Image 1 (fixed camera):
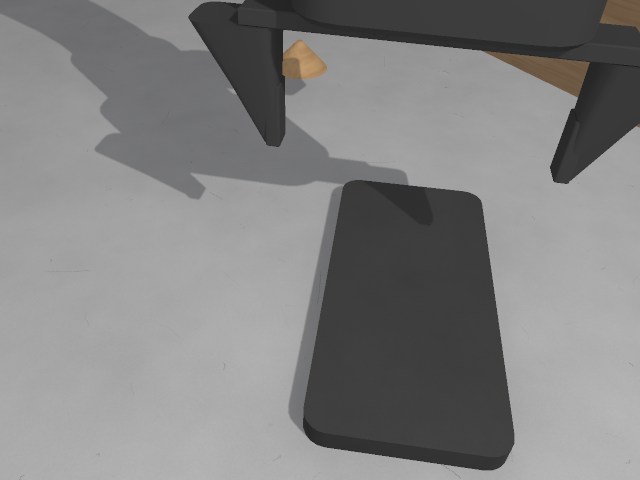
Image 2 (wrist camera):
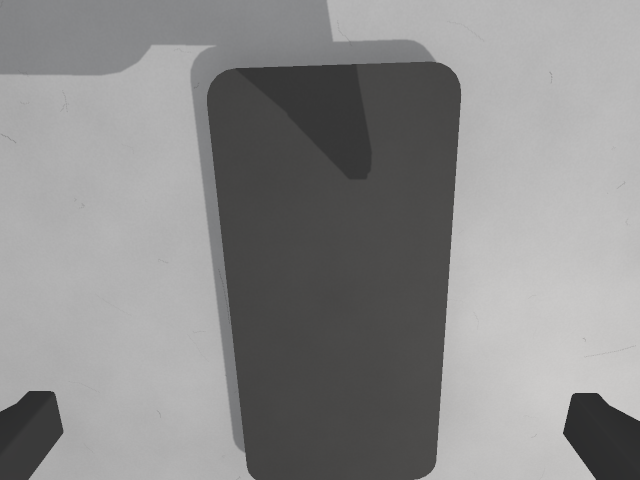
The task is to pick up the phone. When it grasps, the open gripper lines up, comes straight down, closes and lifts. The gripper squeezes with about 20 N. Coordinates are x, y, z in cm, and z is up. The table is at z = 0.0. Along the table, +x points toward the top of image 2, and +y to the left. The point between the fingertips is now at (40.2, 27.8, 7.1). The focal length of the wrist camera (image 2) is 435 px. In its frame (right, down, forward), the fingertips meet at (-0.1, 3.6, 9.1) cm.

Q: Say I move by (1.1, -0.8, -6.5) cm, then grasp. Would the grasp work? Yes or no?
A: Yes
